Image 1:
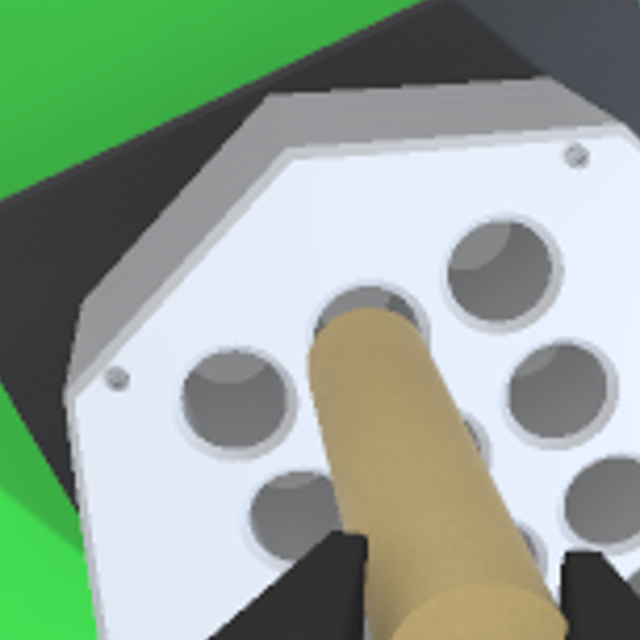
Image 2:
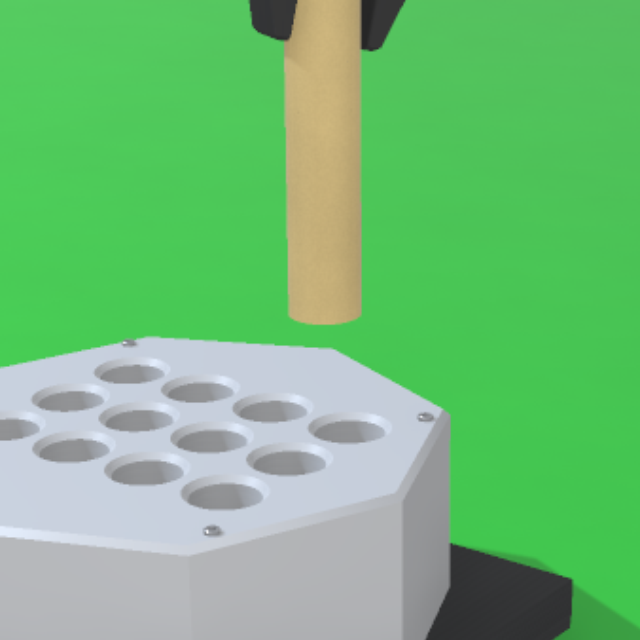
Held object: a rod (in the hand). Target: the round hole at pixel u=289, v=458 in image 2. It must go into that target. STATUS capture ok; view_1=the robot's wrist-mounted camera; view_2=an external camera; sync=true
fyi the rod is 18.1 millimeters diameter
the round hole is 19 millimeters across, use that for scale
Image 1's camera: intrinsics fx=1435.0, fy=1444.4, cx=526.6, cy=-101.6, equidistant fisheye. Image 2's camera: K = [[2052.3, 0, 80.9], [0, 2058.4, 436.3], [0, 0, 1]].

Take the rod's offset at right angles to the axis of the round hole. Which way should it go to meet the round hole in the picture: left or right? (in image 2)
Left

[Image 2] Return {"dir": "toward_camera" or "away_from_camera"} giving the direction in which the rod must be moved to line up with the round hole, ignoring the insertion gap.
{"dir": "away_from_camera"}

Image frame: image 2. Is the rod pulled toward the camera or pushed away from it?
pulled
